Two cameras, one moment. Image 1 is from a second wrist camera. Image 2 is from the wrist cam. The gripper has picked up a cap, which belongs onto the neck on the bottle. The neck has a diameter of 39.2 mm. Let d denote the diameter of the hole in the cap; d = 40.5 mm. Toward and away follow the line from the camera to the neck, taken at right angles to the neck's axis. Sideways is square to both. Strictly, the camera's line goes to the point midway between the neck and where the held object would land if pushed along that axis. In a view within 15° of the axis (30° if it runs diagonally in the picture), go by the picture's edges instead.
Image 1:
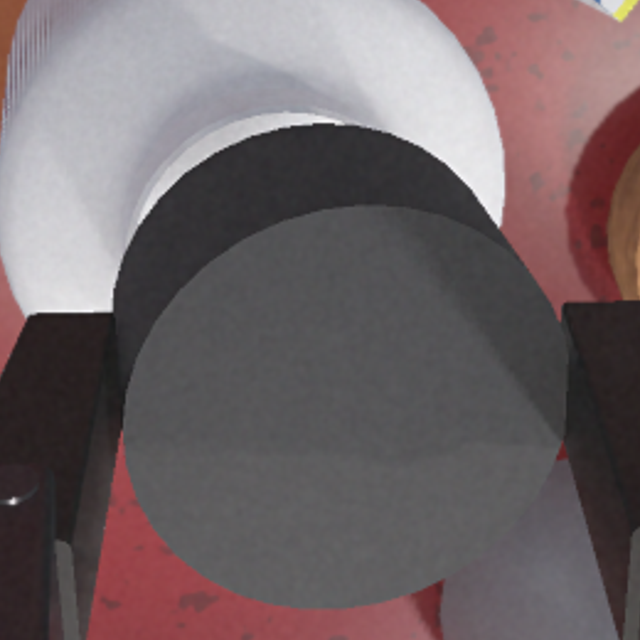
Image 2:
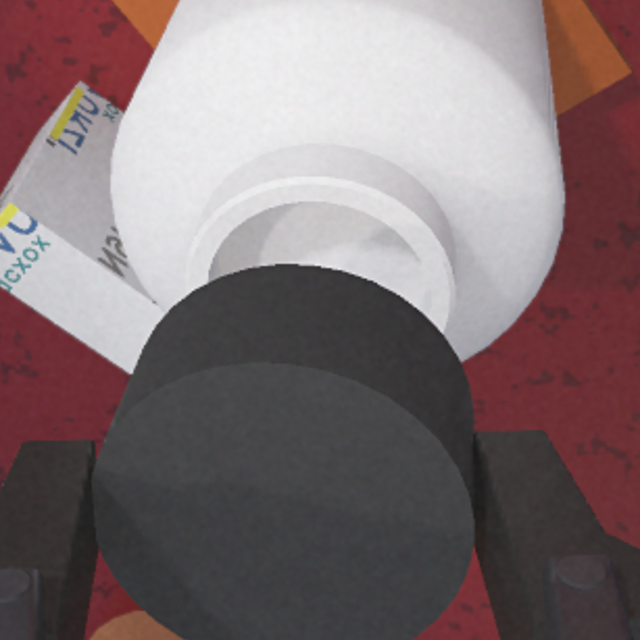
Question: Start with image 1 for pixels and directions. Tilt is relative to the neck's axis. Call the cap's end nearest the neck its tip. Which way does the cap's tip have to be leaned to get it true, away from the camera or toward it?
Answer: Away
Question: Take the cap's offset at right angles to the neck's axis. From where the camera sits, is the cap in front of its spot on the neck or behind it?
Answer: in front
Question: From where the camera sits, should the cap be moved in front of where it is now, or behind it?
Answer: behind
